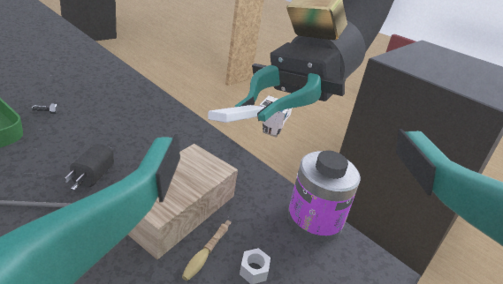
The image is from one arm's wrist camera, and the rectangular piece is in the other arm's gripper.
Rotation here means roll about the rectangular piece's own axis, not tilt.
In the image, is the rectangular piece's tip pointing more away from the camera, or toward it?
toward
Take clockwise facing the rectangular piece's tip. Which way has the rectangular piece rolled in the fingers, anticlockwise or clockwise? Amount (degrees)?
anticlockwise, 7°
